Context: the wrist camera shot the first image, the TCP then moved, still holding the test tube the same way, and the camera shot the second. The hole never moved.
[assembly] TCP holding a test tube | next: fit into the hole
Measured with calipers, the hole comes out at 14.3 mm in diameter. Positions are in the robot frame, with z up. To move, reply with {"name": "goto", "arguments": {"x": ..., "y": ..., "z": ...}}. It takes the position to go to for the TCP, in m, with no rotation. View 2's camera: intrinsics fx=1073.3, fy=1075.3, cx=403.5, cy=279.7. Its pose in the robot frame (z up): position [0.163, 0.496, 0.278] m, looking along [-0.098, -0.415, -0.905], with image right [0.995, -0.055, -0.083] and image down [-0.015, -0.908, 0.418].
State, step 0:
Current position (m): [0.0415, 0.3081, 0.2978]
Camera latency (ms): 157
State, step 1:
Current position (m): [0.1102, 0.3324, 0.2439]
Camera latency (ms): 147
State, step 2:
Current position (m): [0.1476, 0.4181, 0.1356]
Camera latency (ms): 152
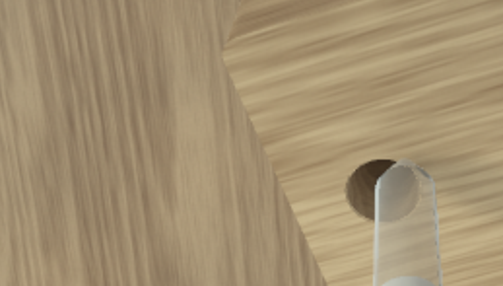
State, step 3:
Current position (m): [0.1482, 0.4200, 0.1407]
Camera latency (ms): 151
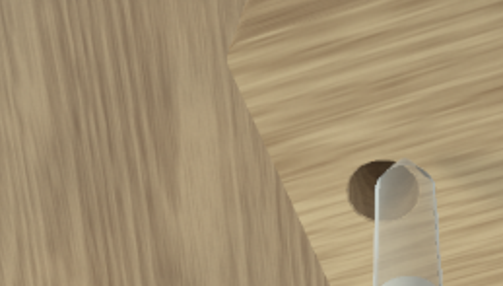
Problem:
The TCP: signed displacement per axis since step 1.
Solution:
[0.0380, 0.0876, -0.1032]
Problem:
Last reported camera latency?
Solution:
151 ms
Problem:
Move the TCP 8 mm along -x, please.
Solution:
{"name": "goto", "arguments": {"x": 0.1402, "y": 0.4200, "z": 0.1407}}
